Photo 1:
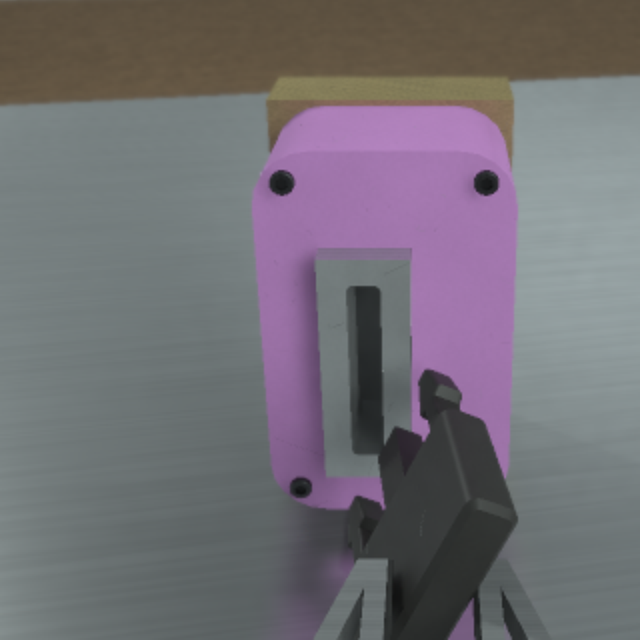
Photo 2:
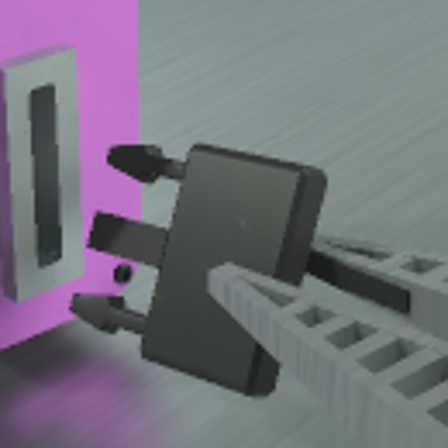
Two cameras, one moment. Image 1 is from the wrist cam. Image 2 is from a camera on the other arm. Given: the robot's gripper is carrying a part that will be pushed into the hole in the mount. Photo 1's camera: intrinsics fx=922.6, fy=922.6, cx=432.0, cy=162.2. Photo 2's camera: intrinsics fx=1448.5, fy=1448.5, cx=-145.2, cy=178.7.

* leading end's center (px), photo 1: [399, 444]
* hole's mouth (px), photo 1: [365, 373]
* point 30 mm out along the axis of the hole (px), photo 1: [352, 489]
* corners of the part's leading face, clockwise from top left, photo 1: [425, 367], [452, 377], [373, 518], [347, 509]
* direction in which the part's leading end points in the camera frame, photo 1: [-0.14, -0.30, 0.94]
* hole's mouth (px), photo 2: [46, 178]
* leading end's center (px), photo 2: [97, 230]
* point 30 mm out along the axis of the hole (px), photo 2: [164, 229]
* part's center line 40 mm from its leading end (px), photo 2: [289, 283]
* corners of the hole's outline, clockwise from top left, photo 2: [28, 90], [55, 81], [62, 260], [37, 270]
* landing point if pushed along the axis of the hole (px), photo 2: [73, 219]
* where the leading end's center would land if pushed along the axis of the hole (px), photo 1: [400, 421]

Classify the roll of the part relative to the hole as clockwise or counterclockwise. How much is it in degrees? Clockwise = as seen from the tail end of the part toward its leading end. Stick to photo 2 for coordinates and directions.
clockwise, 27 deg

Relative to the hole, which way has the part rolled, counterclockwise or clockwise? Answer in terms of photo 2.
clockwise

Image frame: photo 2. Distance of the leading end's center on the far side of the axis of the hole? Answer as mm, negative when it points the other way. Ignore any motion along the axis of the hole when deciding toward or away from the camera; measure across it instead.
11

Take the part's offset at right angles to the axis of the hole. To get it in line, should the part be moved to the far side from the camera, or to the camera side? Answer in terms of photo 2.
To the camera side, 11 mm.

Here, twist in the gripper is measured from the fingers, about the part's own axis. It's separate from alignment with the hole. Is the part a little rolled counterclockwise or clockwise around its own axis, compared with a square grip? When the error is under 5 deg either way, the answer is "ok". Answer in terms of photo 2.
clockwise

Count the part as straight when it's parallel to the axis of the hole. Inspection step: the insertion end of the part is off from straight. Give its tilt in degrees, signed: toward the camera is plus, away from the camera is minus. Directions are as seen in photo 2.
5°

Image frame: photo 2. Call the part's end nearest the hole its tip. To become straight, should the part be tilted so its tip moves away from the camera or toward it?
It should be tilted so its tip moves away from the camera.

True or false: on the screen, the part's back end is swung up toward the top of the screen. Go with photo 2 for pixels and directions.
True

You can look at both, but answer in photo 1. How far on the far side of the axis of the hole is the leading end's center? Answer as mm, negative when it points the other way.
10

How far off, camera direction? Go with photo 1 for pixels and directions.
10 mm too far from the camera.
